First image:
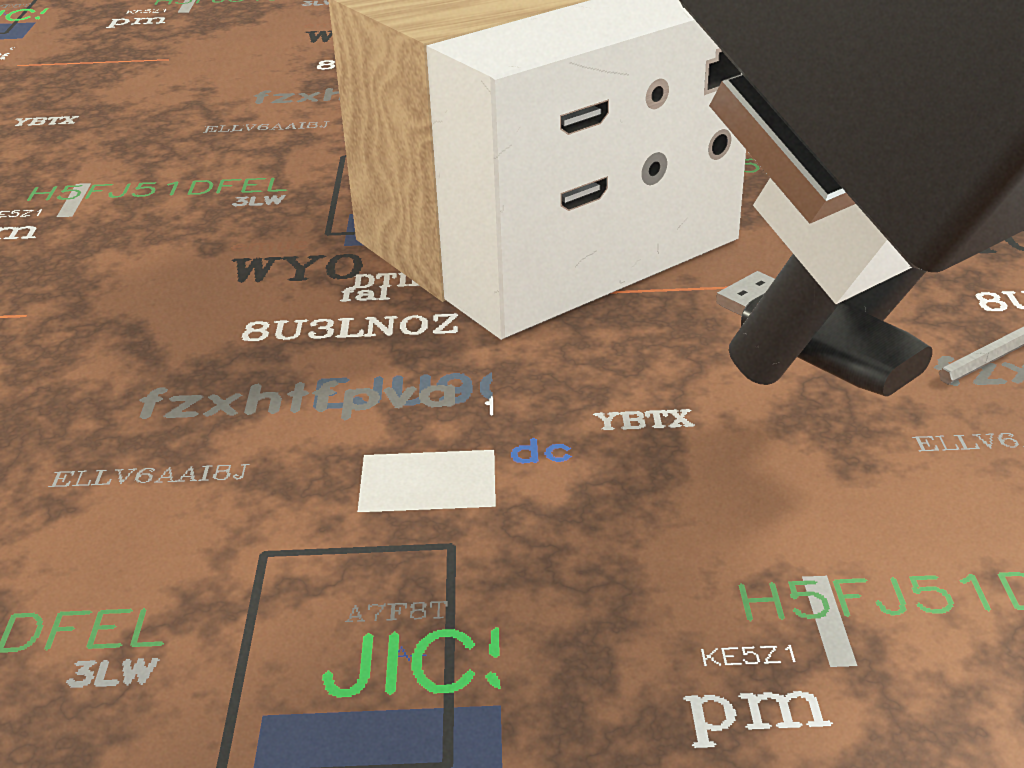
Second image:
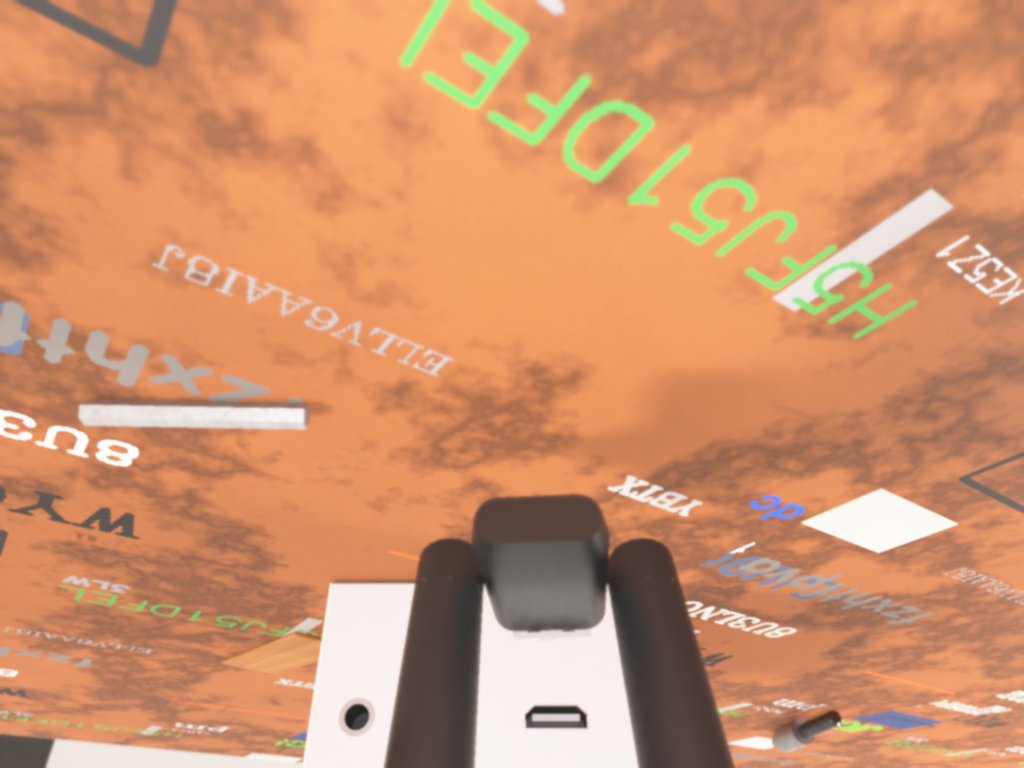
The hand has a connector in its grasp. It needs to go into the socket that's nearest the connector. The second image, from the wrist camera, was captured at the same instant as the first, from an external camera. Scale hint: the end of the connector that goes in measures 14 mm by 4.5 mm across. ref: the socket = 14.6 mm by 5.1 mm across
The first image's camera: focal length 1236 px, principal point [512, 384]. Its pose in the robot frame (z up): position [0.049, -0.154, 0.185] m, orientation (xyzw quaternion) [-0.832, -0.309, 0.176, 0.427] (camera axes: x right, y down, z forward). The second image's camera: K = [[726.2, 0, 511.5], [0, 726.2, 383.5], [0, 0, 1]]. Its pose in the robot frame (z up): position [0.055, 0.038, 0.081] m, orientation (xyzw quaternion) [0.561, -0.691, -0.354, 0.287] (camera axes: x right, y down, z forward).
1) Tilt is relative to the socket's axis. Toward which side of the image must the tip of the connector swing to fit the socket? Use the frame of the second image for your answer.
Left
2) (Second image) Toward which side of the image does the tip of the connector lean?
Right
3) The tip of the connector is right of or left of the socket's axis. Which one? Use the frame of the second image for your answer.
left
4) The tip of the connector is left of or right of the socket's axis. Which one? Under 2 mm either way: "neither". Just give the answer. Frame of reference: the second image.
left
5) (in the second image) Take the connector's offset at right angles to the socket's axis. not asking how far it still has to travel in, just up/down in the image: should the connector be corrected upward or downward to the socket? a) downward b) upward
a
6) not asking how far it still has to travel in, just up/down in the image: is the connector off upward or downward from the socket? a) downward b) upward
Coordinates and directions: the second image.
b
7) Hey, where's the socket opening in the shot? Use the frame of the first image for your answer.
[584, 194]
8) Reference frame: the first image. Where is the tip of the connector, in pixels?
[735, 289]
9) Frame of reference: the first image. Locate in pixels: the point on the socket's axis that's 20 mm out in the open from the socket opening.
[636, 223]
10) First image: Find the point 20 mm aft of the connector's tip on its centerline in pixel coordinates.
[806, 323]
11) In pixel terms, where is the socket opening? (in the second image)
[556, 716]
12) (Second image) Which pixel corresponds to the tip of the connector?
[551, 625]
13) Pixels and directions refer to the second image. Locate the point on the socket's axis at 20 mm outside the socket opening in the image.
[560, 697]
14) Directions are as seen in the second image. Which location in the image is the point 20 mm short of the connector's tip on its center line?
[546, 587]
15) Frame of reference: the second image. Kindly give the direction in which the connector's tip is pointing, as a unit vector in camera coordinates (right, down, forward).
[0.09, 0.58, 0.81]
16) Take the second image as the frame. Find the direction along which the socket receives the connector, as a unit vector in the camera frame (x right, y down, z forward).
[0.00, 0.58, 0.81]
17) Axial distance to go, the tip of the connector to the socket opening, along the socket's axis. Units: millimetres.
50.9 mm
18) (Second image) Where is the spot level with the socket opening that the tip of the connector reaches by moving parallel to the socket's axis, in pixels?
[542, 692]
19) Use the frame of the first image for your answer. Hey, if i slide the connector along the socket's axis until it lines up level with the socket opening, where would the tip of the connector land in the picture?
[593, 211]
